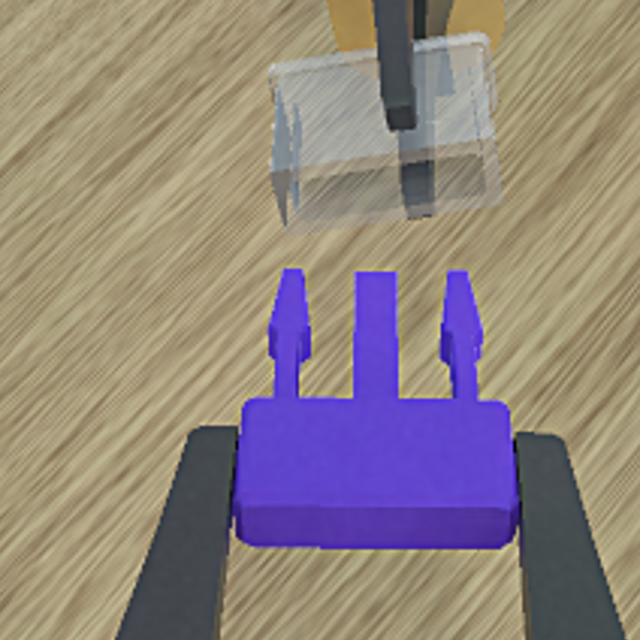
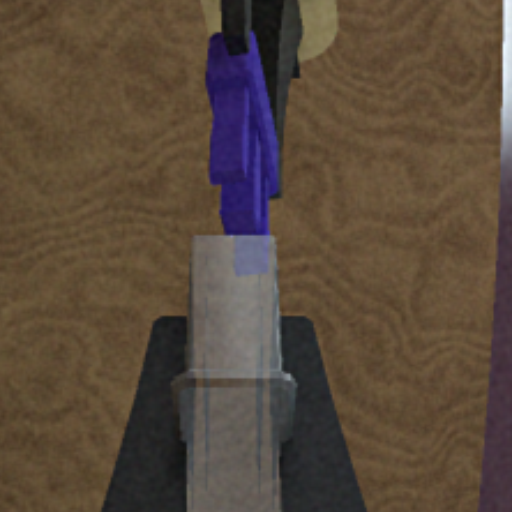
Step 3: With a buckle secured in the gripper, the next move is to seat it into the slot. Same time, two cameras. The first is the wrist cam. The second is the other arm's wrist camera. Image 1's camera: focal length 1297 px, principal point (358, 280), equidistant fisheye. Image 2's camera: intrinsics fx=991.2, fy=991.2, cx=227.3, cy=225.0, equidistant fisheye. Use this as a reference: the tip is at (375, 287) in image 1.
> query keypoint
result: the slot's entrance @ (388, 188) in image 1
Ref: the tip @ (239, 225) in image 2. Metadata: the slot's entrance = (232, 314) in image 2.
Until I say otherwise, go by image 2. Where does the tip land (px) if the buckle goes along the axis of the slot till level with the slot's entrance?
(241, 323)
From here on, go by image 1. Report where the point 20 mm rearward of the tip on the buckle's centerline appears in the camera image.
(375, 399)
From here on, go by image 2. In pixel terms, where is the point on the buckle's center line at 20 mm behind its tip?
(242, 151)
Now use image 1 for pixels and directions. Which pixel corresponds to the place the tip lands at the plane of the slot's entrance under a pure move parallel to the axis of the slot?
(372, 183)
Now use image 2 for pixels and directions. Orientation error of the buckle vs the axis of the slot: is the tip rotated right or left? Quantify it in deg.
2 deg left
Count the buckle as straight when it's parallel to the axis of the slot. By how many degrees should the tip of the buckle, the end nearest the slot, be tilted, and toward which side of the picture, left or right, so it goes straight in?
2° to the right
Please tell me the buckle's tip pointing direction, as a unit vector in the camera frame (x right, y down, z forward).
[-0.03, 0.66, -0.75]
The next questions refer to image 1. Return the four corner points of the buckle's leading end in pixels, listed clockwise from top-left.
(282, 267), (468, 270), (465, 306), (284, 303)
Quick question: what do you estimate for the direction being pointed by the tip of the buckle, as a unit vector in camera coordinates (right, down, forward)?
[0.01, -0.63, 0.78]
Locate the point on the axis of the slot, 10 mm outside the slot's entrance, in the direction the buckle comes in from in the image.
(389, 233)
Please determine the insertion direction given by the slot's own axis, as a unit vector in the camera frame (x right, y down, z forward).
[0.00, -0.65, 0.76]
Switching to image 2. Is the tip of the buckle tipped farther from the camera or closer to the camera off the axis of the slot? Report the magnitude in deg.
0 deg
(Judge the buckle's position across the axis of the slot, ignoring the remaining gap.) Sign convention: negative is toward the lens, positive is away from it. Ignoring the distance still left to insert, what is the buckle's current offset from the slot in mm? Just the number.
2.0
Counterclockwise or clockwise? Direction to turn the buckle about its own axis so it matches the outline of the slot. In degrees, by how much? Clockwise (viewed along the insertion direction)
11 deg counterclockwise
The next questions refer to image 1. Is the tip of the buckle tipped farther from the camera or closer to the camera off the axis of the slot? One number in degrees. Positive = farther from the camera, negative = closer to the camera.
2
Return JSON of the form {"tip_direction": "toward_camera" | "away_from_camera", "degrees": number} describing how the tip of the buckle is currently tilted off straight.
{"tip_direction": "away_from_camera", "degrees": 2}
